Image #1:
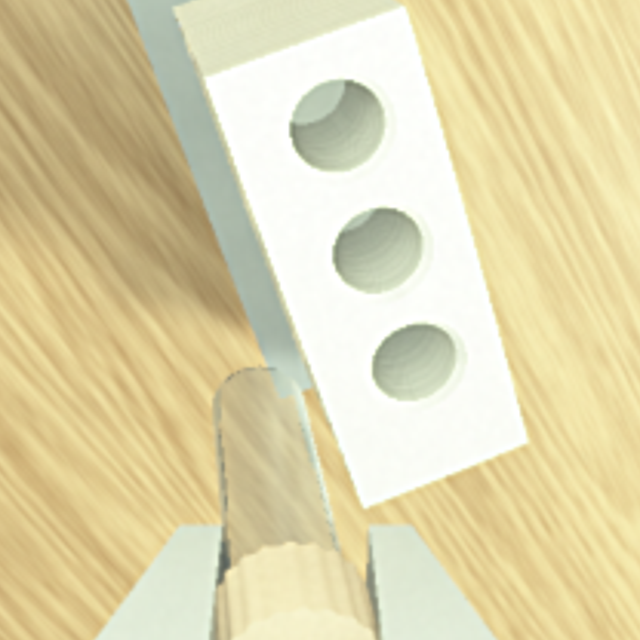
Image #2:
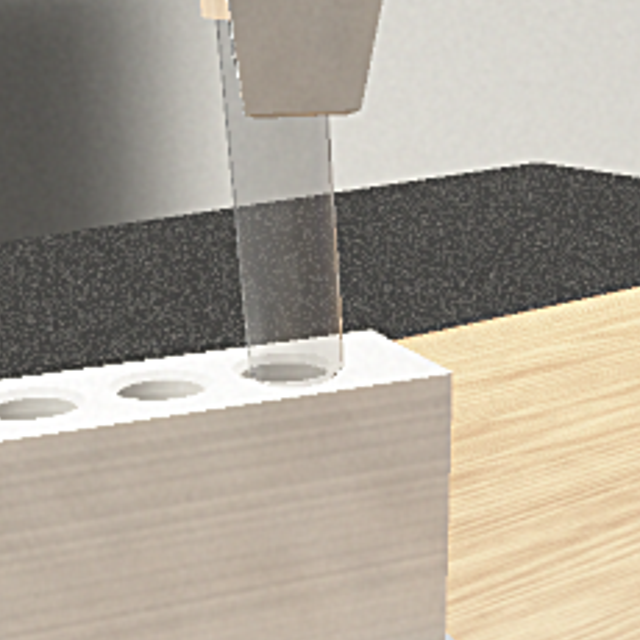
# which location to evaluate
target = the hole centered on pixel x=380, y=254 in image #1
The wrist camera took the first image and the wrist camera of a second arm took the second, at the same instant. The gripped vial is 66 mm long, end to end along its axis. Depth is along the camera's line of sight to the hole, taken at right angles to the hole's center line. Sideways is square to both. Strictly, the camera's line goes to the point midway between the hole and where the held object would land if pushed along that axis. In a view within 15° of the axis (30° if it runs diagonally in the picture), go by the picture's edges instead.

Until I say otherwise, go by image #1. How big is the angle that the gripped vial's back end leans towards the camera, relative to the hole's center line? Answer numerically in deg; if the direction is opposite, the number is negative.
+5
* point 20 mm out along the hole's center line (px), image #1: (415, 307)
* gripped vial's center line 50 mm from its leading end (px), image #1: (288, 591)
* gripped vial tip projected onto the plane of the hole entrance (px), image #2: (298, 417)
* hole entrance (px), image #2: (160, 384)
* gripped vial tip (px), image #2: (297, 372)
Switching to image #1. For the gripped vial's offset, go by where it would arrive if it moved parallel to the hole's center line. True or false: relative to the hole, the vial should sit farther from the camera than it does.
False
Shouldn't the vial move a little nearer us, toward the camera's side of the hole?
Yes
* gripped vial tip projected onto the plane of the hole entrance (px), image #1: (250, 383)
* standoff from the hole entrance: 7.3 mm
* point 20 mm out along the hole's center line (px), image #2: (153, 266)
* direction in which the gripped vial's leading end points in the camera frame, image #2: [0.09, 0.87, 0.48]
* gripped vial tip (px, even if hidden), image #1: (257, 405)
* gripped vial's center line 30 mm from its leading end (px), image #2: (281, 176)
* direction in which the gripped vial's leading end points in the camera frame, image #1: [-0.10, -0.23, 0.97]
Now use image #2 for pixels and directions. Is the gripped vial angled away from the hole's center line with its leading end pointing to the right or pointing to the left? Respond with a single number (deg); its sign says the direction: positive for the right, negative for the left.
+3
